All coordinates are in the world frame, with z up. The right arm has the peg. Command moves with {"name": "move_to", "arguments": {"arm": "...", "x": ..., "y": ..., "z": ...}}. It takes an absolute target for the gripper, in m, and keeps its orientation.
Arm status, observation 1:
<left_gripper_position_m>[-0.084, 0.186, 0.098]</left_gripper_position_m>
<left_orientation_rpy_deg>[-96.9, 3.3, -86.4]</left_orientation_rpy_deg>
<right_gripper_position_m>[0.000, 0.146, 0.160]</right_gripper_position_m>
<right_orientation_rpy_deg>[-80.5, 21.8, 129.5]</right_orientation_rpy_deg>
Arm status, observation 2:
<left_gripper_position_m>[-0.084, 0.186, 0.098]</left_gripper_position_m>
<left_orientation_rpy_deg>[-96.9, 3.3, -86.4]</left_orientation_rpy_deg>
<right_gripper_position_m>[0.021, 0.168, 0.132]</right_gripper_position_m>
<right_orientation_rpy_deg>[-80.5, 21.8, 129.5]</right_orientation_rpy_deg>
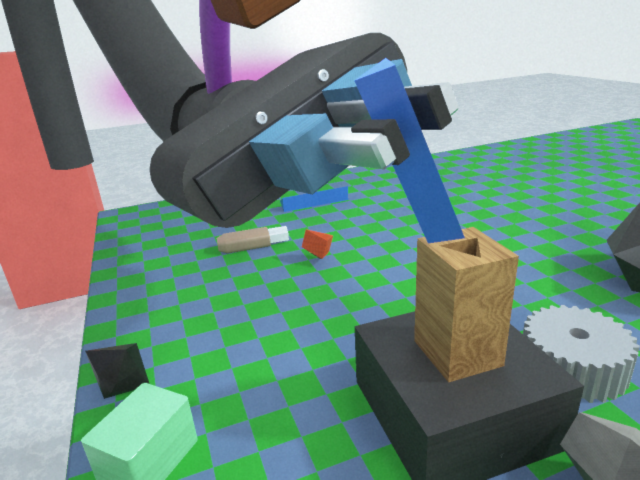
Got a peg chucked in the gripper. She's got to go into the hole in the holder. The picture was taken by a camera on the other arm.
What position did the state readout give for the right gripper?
[0.021, 0.168, 0.132]

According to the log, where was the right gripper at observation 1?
[0.000, 0.146, 0.160]

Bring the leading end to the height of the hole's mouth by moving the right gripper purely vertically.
{"name": "move_to", "arguments": {"arm": "right", "x": 0.021, "y": 0.168, "z": 0.125}}
